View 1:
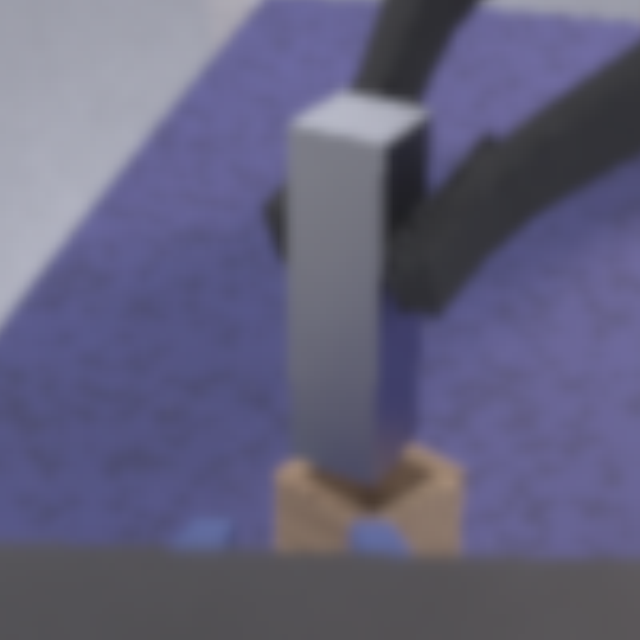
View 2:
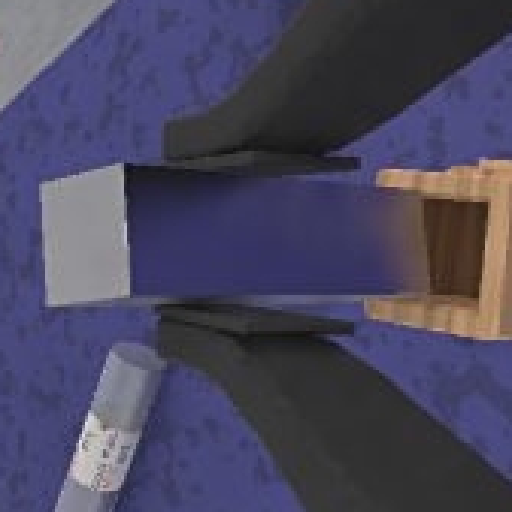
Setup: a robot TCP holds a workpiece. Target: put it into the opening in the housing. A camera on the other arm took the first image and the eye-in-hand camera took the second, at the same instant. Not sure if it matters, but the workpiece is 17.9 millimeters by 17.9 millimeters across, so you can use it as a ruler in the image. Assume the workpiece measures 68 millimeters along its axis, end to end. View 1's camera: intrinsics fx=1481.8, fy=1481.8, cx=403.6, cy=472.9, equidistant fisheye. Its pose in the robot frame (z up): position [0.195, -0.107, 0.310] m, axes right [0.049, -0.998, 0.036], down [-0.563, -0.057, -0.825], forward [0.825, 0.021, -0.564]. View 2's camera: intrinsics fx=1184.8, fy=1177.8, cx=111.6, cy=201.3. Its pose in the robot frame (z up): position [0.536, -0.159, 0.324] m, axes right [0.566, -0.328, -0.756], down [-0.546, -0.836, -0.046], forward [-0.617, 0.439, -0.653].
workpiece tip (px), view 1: (354, 449)
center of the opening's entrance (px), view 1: (370, 471)
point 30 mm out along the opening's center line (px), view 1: (373, 338)
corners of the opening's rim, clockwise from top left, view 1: (302, 472), (366, 435), (437, 470), (374, 510)
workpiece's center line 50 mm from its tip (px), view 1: (359, 210)
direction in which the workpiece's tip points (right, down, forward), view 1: [-0.04, 0.82, 0.56]
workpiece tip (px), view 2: (383, 247)
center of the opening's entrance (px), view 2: (432, 250)
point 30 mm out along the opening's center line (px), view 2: (323, 247)
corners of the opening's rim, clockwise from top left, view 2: (393, 193), (485, 202), (474, 311), (383, 296)
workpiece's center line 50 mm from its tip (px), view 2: (175, 240)
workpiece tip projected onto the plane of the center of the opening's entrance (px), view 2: (408, 248)
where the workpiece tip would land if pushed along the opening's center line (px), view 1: (353, 482)

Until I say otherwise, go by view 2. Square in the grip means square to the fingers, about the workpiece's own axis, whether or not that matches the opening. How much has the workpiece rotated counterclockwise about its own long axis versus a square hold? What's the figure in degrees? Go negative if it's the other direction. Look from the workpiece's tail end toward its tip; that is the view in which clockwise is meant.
8.5

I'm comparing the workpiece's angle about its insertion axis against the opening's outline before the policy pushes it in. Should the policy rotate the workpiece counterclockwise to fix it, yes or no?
No.

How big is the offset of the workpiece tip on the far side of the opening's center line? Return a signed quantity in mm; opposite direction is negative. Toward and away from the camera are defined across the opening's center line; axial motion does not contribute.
5

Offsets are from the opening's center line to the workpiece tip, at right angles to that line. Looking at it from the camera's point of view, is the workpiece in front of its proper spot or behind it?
behind

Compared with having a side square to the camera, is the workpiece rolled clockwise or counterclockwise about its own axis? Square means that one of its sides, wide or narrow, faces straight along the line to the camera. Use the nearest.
counterclockwise

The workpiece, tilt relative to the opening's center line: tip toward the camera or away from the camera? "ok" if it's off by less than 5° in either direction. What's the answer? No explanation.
ok
